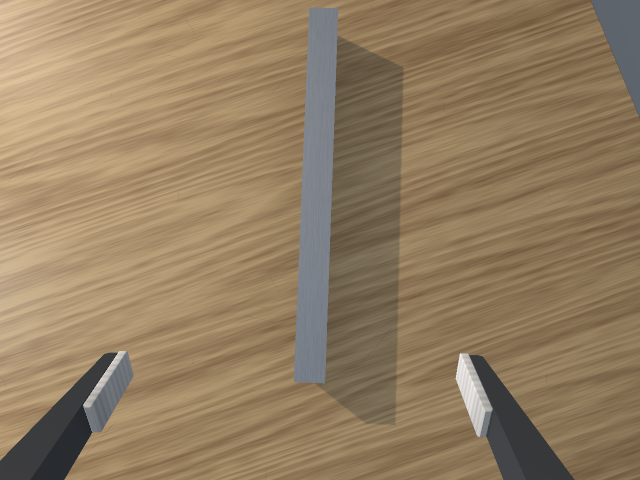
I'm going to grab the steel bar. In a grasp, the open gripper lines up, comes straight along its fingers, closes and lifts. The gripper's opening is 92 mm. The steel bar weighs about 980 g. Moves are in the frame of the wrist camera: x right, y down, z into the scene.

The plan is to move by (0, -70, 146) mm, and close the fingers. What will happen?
It's held firmly, and lifts cleanly.

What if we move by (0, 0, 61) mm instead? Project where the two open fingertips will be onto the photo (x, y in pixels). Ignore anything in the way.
(195, 321) and (410, 322)

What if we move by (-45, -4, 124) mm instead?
(150, 294) and (308, 294)

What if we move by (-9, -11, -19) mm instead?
(56, 342) and (445, 344)

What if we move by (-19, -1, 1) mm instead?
(64, 359) and (387, 362)
